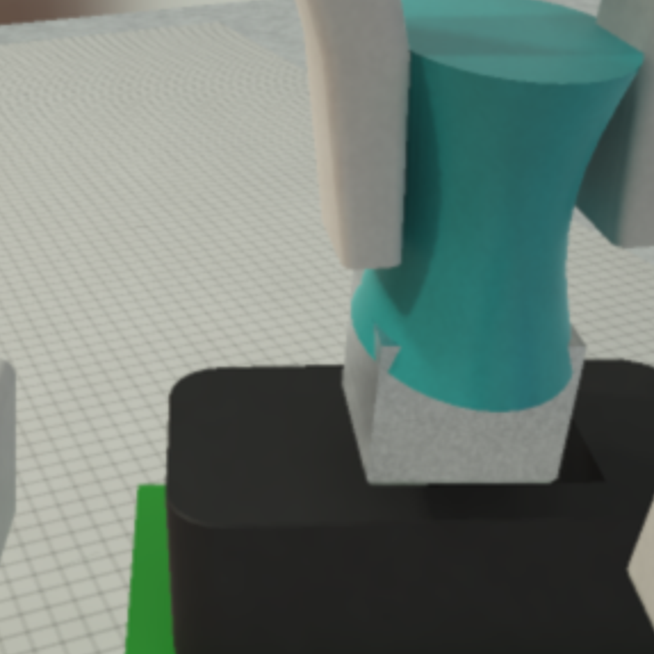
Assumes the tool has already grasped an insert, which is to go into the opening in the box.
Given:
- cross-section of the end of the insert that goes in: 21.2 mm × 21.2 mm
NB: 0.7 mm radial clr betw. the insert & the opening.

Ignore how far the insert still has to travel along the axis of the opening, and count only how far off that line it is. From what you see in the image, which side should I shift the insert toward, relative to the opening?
The right
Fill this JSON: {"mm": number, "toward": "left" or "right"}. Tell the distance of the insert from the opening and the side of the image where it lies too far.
{"mm": 6.4, "toward": "left"}
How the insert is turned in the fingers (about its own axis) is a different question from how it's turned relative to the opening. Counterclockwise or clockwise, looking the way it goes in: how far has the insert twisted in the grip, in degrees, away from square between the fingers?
clockwise, 3 degrees
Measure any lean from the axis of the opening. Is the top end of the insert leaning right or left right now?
Right
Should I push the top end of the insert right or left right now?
Left
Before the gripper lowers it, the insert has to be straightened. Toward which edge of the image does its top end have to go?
Left
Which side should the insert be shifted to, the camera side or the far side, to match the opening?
The far side, 13.3 mm.
